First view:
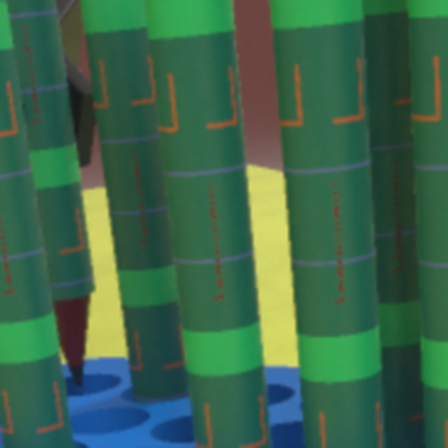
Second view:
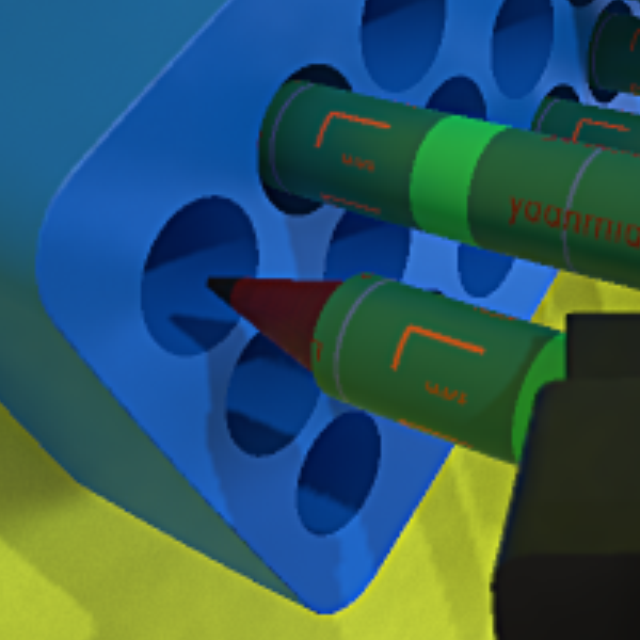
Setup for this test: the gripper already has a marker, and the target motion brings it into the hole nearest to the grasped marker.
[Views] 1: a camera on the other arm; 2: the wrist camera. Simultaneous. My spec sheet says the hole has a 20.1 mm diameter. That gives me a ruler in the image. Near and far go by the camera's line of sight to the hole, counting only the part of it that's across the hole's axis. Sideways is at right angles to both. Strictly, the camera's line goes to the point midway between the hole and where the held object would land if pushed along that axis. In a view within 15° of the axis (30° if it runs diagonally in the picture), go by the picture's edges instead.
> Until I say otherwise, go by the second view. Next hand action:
It's lined up and straight, so push it straight in.
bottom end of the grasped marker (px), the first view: (79, 386)
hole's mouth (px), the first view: (81, 384)
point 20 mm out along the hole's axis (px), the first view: (69, 302)
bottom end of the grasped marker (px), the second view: (210, 282)
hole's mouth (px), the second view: (202, 277)
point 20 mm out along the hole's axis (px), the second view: (329, 324)
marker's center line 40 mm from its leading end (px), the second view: (489, 382)
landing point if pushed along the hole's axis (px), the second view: (209, 282)
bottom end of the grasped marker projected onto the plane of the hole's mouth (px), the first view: (79, 386)
